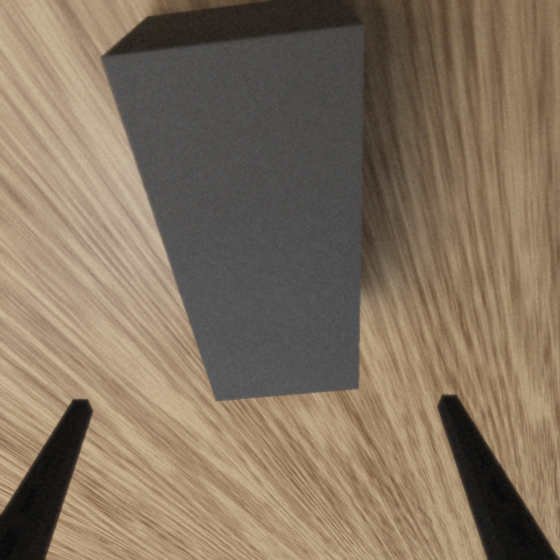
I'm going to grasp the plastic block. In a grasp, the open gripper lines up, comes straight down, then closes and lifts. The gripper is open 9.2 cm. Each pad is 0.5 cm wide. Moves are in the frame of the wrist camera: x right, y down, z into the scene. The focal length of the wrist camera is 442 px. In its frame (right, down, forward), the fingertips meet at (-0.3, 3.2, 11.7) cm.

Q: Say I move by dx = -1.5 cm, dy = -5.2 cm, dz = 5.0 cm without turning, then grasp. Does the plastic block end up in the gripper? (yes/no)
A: yes

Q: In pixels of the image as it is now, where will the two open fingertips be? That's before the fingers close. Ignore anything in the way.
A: (106, 227) and (351, 227)

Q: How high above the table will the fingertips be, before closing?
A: 1.3 cm

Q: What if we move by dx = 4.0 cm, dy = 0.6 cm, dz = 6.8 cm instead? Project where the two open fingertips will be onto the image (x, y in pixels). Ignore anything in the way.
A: (257, 373) and (475, 371)

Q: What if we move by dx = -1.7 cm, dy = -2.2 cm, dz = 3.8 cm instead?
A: (87, 312) and (351, 310)

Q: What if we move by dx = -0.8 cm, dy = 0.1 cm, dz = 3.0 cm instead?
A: (104, 382) and (382, 379)
